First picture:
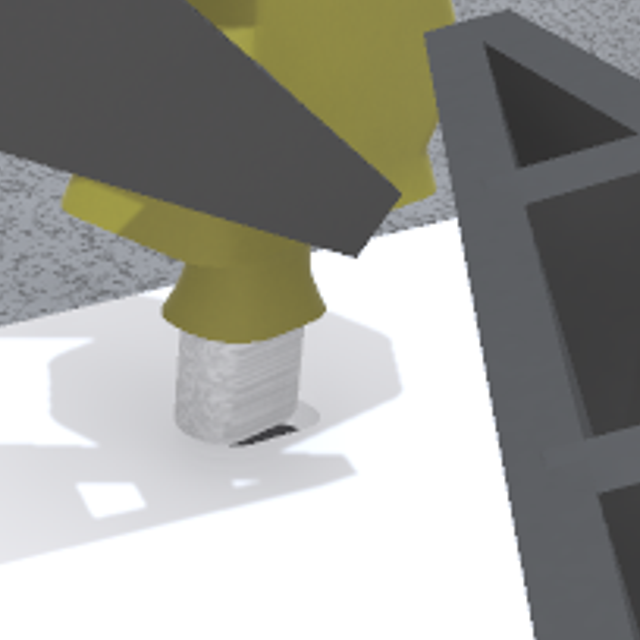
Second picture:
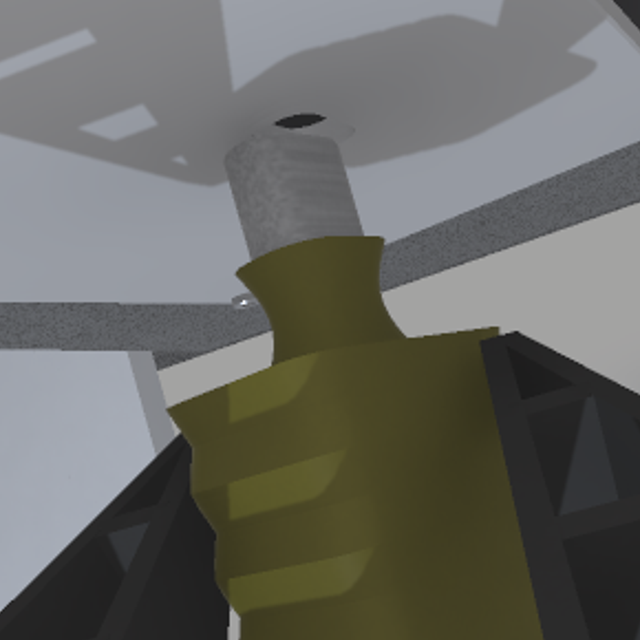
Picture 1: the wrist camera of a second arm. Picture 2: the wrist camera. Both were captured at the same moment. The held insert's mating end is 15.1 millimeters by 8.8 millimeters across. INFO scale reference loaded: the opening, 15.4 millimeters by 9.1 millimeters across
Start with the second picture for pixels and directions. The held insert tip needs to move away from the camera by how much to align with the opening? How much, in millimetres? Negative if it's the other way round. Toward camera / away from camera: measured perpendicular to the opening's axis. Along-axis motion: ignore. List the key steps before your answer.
The second picture: tip at [280, 149], opening at [304, 136]
The first picture: tip at [235, 417], opening at [256, 419]
Let g be the gap along the axis, d the offset away from the second picture's camera, and s the offset to the right in the second picture
s ≈ -3.1 mm
In the second picture it looks 0.7 mm out along the axis: 0.95 g + 0.32 d = 0.7
In the first picture it looks -2.3 mm across the axis (right is positive): 0.98 d - 0.21 s = -2.3
Solving: g = 1.8 mm, d = -3.0 mm
Final answer: +3.0
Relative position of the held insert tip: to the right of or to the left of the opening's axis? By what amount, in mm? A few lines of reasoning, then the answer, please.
Tip at [280, 149], opening at [304, 136]
Gap along the axis ≈ 1.8 mm
Pushed straight in, it lands at [276, 134]
Its miss has a component of 26.0 px to the left
Scale that way ≈ 8.38 px/mm
Offset = 26.0 / 8.38 = 3.1 mm
Final answer: 3.1 mm left
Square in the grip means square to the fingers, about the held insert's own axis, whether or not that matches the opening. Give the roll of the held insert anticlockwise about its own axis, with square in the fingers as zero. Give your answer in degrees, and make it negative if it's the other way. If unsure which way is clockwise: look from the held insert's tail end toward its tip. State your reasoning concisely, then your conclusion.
Across its tip, its midline runs from [257, 164] to [305, 134]
Square in the fingers, that would run from [248, 161] to [314, 137]
So it's rolled about 30° anticlockwise
Final answer: +30
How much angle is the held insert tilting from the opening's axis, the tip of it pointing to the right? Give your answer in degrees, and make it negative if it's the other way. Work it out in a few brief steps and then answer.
Tip at [280, 149]
50 mm back along its center line: [397, 559]
If it were straight, that would be at [397, 559]
The difference has a component of 0.0 px to the left
At about 8.59 px/mm, that's 0.0 / 8.59 = 0.0 mm
Its tail end leans asin(0.0 / 50) = 0° that way
Final answer: 0
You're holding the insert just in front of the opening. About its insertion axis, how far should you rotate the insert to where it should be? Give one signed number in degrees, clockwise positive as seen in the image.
+10°
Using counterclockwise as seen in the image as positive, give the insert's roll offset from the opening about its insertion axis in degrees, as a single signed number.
10
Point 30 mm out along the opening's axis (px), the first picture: [276, 171]
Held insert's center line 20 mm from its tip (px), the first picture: [248, 252]
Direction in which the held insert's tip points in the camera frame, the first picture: [-0.06, 0.93, 0.37]
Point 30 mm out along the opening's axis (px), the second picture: [372, 374]
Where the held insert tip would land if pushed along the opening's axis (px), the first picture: [234, 432]
